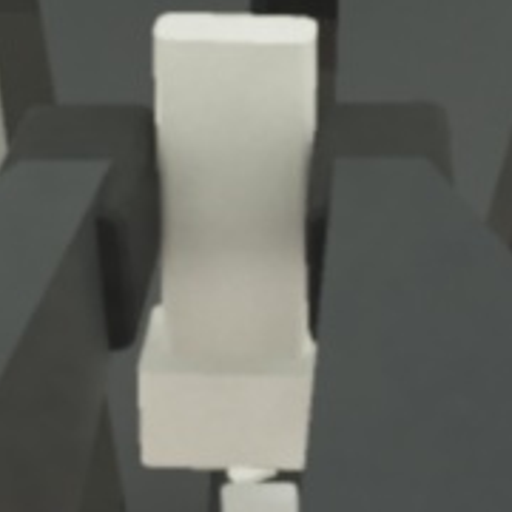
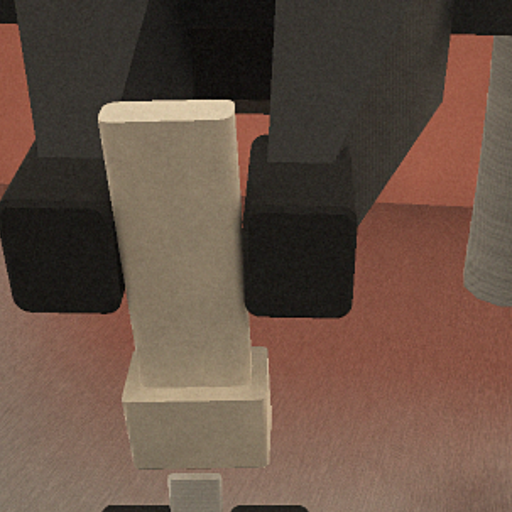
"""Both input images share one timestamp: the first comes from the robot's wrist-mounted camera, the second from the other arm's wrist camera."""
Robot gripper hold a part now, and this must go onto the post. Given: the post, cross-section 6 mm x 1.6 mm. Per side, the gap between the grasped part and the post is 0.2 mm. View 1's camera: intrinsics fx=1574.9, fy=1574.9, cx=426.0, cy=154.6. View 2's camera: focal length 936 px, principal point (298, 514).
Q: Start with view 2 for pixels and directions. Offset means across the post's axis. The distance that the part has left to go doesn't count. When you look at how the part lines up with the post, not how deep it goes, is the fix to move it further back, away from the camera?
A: Yes

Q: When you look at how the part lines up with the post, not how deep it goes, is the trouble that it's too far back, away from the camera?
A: No

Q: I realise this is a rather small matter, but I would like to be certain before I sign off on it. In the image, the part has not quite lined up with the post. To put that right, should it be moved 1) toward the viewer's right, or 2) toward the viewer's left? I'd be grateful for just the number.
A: 2

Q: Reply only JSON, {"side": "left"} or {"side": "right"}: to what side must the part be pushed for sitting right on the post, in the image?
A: {"side": "left"}

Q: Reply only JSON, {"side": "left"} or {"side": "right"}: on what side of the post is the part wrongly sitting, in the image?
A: {"side": "right"}

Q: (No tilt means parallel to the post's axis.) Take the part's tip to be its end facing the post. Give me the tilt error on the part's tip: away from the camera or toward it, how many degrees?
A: Away from the camera, 11.1°

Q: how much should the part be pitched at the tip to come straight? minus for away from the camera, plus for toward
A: +11.1°

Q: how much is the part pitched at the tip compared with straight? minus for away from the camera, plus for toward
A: -11.1°

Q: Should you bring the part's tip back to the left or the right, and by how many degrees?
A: The left, 2.7°

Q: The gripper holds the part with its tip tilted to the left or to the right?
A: The tip is tilted to the right.

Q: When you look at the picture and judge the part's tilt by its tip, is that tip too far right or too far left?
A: The tip is too far right.
